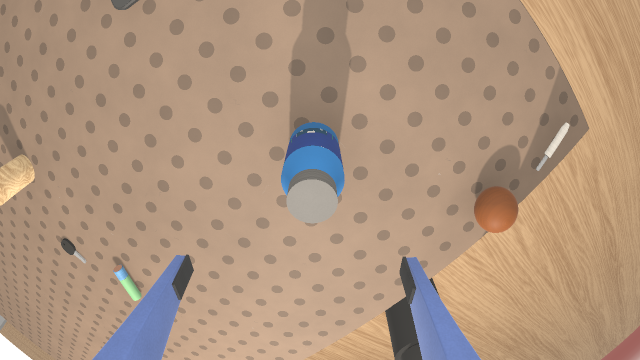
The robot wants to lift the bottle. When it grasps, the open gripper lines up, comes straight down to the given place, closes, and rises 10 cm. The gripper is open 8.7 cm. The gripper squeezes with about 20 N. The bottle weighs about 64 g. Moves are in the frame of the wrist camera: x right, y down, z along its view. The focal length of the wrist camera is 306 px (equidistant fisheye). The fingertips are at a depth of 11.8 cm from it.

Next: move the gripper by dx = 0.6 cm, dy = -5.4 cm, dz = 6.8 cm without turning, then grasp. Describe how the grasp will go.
It slips out as the fingers close.

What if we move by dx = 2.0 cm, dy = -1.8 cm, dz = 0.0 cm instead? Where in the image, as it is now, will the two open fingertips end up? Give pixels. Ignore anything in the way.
(234, 221) and (447, 218)

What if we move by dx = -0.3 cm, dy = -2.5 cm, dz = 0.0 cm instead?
(182, 202) and (395, 203)
